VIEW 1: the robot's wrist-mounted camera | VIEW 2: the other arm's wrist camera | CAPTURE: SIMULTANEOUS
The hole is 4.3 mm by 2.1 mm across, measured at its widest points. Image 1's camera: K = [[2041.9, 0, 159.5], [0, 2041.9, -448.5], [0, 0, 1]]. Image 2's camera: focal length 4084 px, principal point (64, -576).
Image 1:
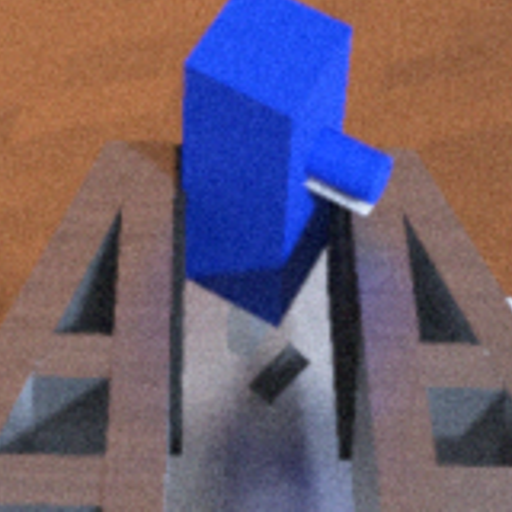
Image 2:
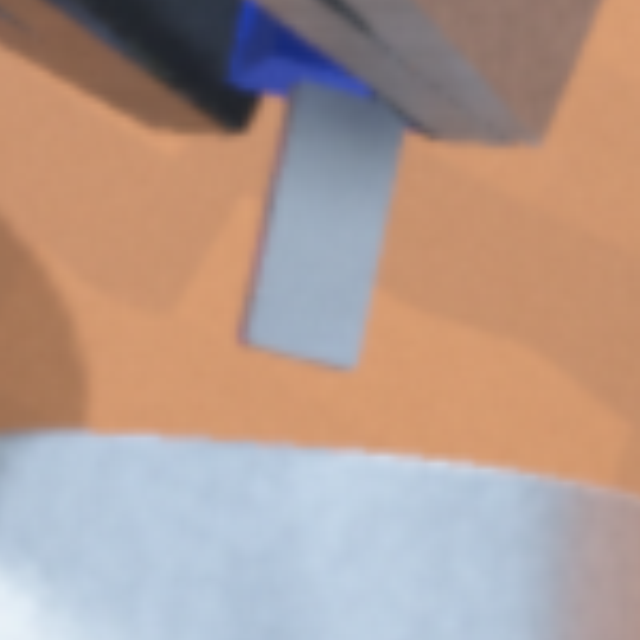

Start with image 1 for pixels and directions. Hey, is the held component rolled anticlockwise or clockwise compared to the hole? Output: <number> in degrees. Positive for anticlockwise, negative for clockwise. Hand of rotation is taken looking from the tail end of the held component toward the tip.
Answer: +16
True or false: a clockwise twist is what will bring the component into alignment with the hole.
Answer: True
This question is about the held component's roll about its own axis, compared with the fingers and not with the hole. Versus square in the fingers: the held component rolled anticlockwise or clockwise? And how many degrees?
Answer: Clockwise, 29°
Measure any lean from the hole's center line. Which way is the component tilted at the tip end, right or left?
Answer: Left
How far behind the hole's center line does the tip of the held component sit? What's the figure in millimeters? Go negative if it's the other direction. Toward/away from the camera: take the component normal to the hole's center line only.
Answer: +1.2
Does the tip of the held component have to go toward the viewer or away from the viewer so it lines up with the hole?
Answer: Toward
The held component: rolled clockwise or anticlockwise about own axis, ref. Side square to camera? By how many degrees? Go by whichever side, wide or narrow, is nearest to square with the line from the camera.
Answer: Clockwise, 26°
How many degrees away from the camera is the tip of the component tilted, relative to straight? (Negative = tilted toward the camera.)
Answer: -5°
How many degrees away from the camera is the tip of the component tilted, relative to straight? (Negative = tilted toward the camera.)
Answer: -5°
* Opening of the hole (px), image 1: (279, 373)
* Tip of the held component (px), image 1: (251, 332)
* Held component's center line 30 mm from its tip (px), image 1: (267, 67)
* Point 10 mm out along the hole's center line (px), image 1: (271, 311)
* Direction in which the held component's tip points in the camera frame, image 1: [0.00, 0.77, 0.63]
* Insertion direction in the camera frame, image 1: [0.09, 0.70, 0.71]
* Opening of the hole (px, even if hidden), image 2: (298, 485)
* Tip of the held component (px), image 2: (294, 357)
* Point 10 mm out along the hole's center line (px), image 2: (316, 190)
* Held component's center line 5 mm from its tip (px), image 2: (324, 216)
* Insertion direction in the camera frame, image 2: [-0.08, 0.94, -0.32]
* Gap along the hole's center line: 4.5 mm
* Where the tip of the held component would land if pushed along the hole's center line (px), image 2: (286, 489)
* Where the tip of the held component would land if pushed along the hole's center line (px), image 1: (255, 359)
